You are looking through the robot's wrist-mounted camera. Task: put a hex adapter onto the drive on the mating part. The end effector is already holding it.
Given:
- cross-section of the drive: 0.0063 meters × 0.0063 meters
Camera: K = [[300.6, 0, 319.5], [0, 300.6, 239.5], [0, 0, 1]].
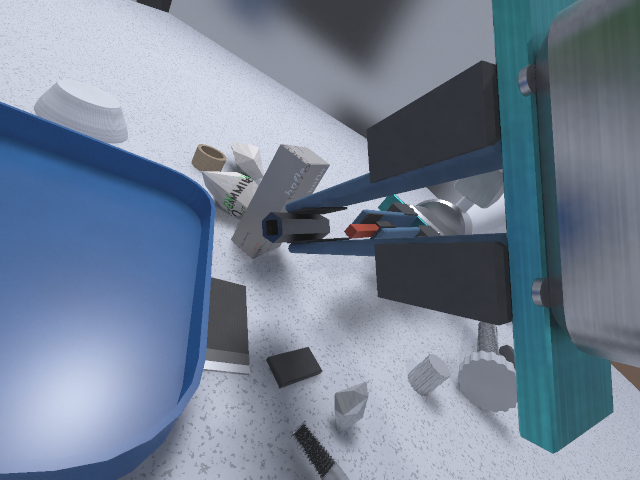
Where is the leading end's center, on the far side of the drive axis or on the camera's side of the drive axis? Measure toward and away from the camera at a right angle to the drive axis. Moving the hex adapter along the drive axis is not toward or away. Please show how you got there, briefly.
Leading end at (320, 226), drive at (350, 231)
Gap along the axis ≈ 21.6 mm
Pushed straight on, it lands at (341, 226)
Its miss has a component of 9.1 px away from the camera
Scale that way ≈ 1.48 px/mm
Offset = 9.1 / 1.48 = 6.1 mm
Final answer: Far side
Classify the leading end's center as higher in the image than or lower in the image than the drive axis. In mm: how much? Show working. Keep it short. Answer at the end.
Leading end at (320, 226), drive at (350, 231)
Gap along the axis ≈ 21.6 mm
Pushed straight on, it lands at (341, 226)
Its miss has a component of 5.2 px up in the image
Scale that way ≈ 1.7 px/mm
Offset = 5.2 / 1.7 = 3.1 mm
Final answer: 3.1 mm higher
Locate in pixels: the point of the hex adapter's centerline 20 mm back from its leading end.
(297, 227)
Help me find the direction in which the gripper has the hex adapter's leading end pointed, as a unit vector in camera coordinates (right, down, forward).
[0.56, -0.04, 0.82]
